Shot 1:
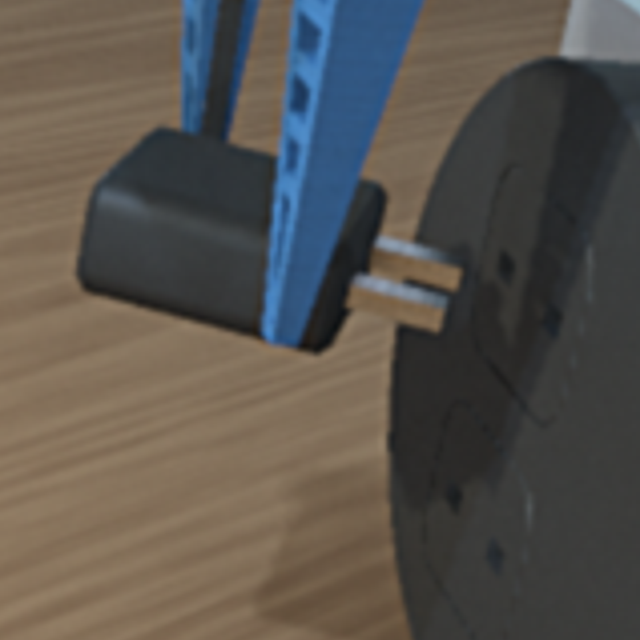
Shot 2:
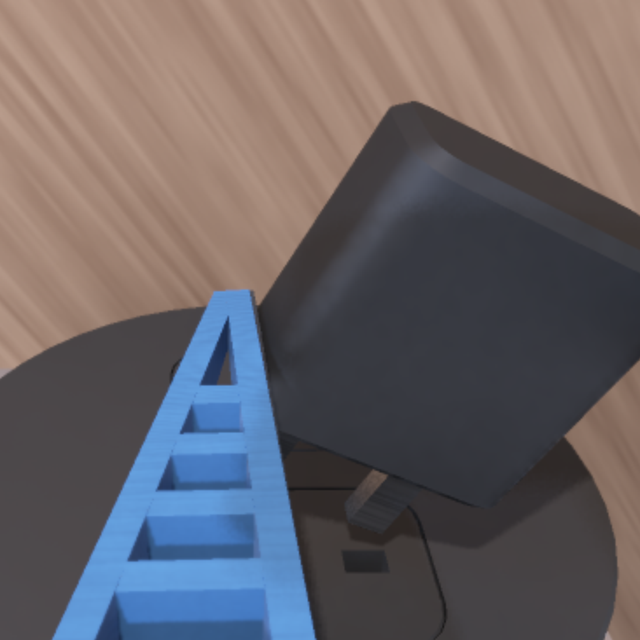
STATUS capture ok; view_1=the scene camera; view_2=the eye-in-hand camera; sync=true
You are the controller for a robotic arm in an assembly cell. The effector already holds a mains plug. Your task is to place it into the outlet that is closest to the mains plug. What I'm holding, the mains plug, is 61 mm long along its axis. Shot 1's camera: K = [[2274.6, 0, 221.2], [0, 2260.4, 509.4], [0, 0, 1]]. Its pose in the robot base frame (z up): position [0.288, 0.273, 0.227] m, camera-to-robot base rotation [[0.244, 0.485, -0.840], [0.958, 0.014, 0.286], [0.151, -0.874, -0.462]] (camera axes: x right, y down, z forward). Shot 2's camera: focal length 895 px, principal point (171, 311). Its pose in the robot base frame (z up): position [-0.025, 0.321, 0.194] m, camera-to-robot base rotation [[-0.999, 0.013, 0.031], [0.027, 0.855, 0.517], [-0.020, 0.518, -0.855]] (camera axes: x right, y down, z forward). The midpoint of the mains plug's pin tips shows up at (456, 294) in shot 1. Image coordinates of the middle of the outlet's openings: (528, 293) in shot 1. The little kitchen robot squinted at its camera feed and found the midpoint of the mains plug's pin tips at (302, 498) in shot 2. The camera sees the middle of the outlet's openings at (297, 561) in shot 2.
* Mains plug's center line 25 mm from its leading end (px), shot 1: (313, 256)
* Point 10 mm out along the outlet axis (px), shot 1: (473, 291)
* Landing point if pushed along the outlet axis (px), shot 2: (298, 557)
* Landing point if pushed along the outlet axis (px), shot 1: (526, 298)

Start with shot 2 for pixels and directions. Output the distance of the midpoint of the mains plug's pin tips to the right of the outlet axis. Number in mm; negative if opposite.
0.0

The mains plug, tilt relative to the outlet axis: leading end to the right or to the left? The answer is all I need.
Left

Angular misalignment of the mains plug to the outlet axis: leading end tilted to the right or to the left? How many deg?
28 degrees left
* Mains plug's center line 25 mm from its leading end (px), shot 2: (391, 388)

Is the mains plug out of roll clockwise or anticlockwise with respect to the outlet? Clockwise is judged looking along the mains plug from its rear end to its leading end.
Anticlockwise
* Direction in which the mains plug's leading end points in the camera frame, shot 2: [-0.44, 0.74, 0.50]

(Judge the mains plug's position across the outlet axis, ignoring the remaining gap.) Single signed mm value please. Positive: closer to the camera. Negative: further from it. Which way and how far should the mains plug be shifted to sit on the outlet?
0.9

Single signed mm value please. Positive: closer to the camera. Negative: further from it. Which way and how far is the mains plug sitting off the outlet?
-0.9
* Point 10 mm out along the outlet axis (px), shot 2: (300, 516)
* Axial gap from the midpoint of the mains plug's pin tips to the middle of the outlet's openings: 12.9 mm
